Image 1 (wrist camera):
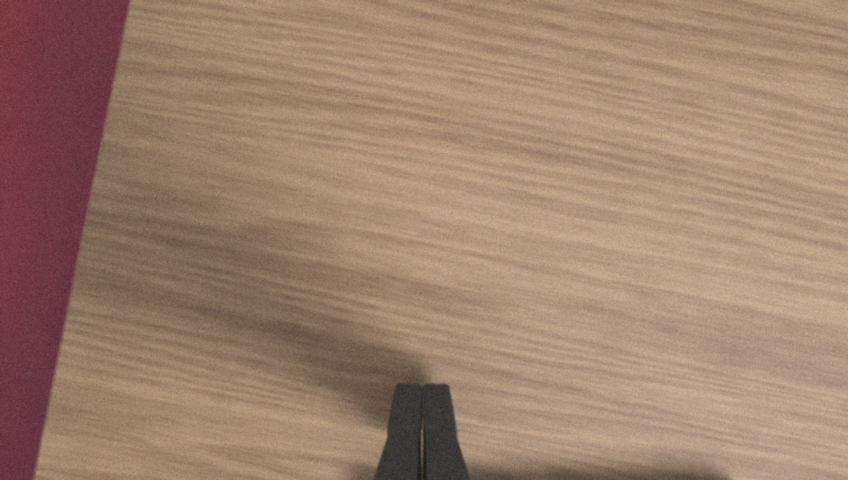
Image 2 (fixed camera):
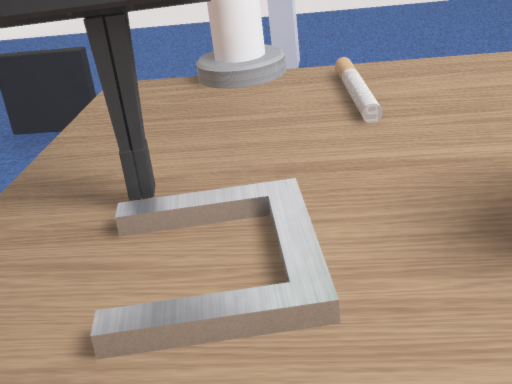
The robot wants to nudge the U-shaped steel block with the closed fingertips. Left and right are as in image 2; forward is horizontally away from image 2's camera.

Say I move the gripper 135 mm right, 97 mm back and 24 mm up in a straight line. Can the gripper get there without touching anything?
No.
